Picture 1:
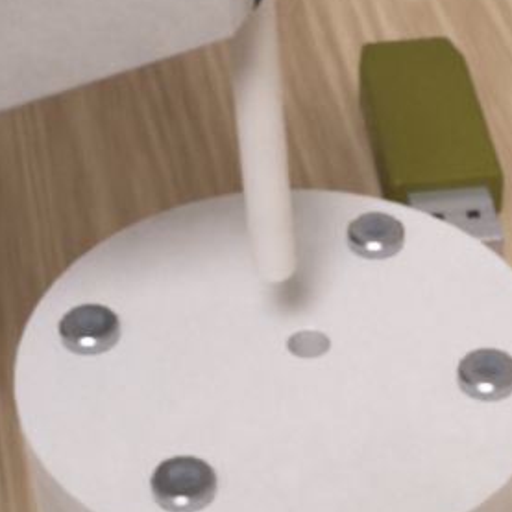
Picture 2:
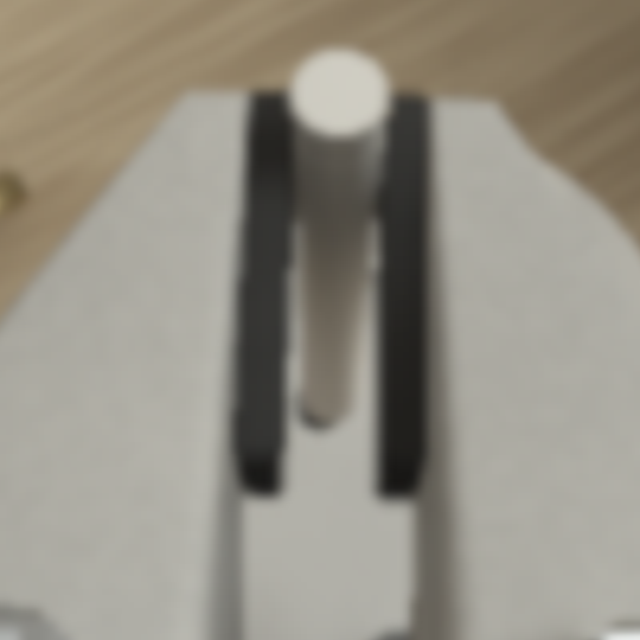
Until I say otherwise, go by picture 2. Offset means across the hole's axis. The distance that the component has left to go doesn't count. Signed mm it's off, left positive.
-1.2 mm

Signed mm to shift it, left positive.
1.2 mm

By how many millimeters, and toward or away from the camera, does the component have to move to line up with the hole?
3.4 mm away from the camera.

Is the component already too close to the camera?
Yes

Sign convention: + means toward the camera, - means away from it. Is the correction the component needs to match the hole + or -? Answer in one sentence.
The correction is -.

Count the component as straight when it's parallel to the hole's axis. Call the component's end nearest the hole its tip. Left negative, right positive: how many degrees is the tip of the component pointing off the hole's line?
-5°

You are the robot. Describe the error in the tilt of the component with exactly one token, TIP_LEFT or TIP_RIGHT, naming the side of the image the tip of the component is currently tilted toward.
TIP_LEFT

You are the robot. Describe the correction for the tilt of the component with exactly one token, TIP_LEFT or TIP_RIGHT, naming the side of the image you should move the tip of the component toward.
TIP_RIGHT
